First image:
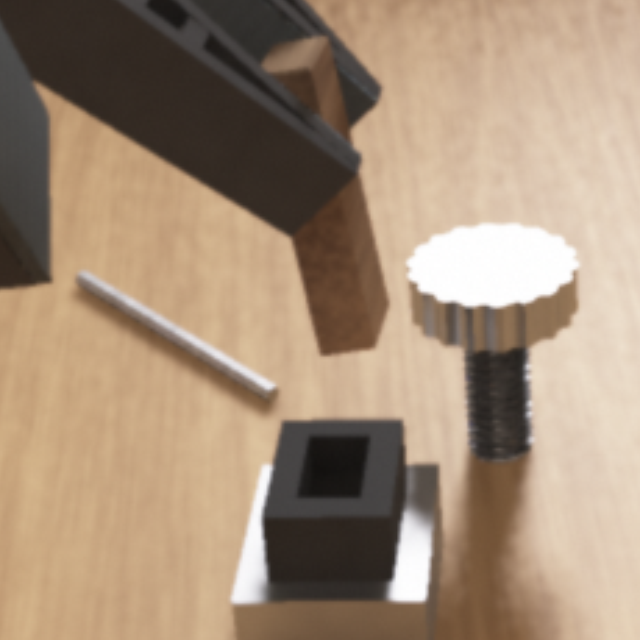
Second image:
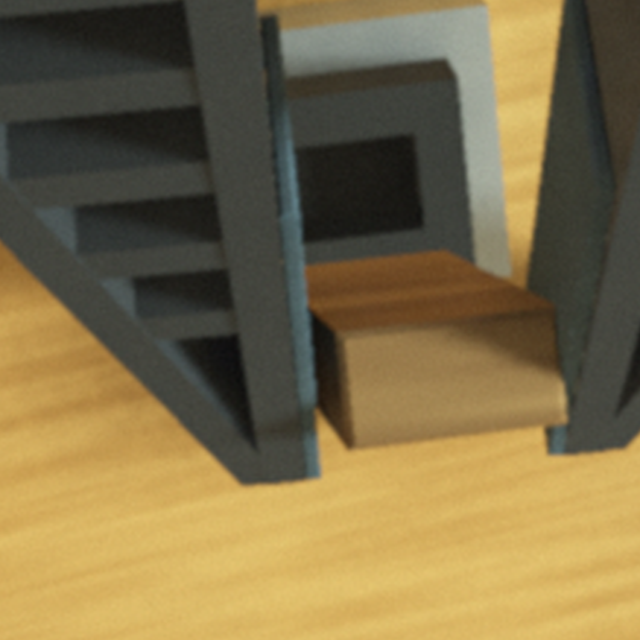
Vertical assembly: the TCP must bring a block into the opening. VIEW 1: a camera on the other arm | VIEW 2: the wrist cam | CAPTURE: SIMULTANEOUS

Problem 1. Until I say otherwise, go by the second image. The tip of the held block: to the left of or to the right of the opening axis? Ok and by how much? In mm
1.3 mm right

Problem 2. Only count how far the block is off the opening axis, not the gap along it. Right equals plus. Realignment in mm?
-1.3 mm

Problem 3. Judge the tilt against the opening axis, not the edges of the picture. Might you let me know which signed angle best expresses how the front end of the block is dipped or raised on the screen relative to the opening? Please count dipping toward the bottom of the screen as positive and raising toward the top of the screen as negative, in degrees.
+9.6°

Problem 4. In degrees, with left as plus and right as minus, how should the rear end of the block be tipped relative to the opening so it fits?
+5.2°

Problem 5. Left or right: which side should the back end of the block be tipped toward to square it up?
Left

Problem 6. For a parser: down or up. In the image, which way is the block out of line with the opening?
down

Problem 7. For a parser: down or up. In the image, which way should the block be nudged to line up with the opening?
up
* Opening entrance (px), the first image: [334, 466]
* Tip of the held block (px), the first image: [356, 331]
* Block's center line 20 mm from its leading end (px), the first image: [326, 207]
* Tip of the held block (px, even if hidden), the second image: [362, 306]
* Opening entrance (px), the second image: [335, 192]
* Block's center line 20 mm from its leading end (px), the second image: [399, 335]
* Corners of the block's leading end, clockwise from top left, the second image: [277, 274], [439, 255], [446, 337], [286, 356]
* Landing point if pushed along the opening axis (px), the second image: [348, 239]
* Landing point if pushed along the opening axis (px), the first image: [367, 462]

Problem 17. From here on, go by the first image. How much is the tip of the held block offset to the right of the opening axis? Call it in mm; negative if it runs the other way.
+5.0

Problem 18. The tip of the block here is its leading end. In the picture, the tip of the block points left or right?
right

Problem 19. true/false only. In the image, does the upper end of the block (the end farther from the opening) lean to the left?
true
